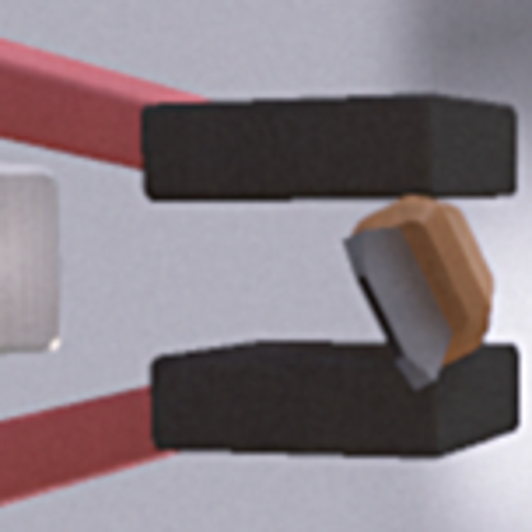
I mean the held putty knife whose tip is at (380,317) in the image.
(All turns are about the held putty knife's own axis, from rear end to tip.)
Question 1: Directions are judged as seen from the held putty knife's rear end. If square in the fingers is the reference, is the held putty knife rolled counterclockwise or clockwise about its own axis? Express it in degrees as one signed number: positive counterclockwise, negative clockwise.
-25
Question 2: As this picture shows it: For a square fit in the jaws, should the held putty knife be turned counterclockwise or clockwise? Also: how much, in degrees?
25° clockwise
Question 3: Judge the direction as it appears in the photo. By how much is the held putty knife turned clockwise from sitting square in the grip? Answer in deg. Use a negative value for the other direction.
-25
